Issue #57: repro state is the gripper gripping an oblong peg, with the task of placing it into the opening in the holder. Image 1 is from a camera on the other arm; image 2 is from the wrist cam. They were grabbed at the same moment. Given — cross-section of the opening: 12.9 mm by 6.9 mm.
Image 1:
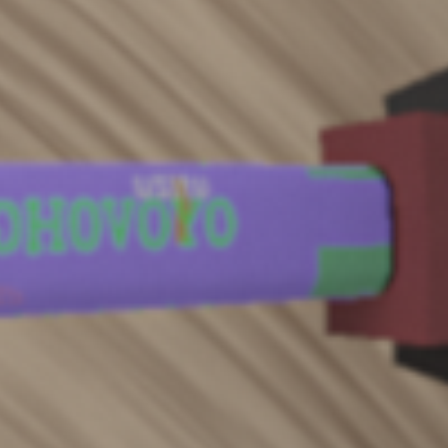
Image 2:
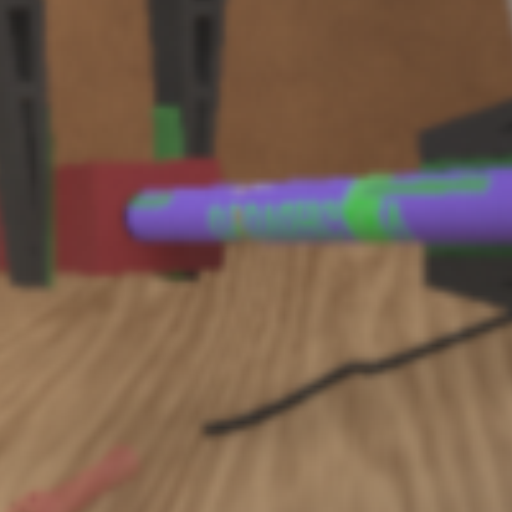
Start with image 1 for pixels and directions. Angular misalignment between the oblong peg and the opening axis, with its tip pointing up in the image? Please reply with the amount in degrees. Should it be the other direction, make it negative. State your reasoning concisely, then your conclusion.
Tip at (371,231)
30 mm back along its center line: (138,236)
If it were straight, that would be at (138,238)
The difference has a component of 1.5 px up in the image
At about 11.65 px/mm, that's 1.5 / 11.65 = 0.1 mm
Its tail end leans asin(0.1 / 30) = 0° that way
So: 0

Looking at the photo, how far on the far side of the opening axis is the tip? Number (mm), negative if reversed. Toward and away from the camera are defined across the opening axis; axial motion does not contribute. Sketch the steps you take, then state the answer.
Image 1: tip at (371,231), opening at (372,230)
Image 2: tip at (163,216), opening at (161,216)
Let g be the gap along the axis, d the offset away from image 1's camera, and s the offset downward in image 1
s ≈ 0.1 mm
In image 1 it looks 0.1 mm out along the axis: 0.7 g + 0.72 d = 0.1
In image 2 it looks 0.0 mm across the axis (down is positive): 1.0 d = 0.0
Solving: g = 0.1 mm, d = 0.0 mm
So: 0.0

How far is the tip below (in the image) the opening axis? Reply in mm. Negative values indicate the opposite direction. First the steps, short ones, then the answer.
Tip at (371,231), opening at (372,230)
Gap along the axis ≈ 0.2 mm
Pushed straight in, it lands at (372,231)
Its miss has a component of 0.9 px down in the image
Scale that way ≈ 10.21 px/mm
Offset = 0.9 / 10.21 = 0.1 mm
So: 0.1

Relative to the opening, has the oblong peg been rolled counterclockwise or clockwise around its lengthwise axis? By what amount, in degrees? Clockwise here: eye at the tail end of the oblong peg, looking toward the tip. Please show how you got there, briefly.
Across its tip, its midline runs from (369,175) to (372,286)
Matched to the opening, that would run from (369,175) to (372,286)
So it's rolled about 0°
So: 0°
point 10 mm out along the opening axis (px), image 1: (304,232)
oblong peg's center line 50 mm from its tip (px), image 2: (398,209)
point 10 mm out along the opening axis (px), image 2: (200,215)
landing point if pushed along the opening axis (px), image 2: (162,216)
